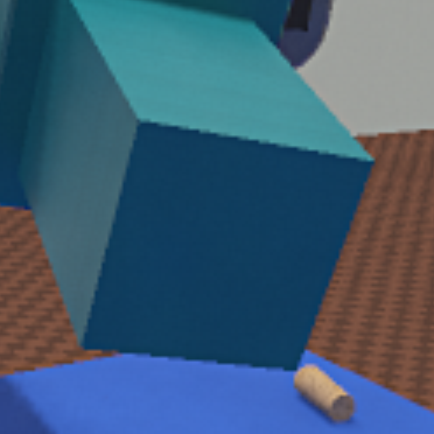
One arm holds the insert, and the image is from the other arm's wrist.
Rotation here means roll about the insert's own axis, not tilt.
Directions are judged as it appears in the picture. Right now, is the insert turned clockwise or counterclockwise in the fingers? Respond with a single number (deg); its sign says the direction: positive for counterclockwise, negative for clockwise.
-8.4
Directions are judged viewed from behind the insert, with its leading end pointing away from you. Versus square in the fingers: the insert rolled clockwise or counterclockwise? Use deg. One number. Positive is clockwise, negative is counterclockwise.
-8.4
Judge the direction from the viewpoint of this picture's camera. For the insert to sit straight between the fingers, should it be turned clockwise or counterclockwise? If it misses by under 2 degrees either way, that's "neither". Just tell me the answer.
counterclockwise
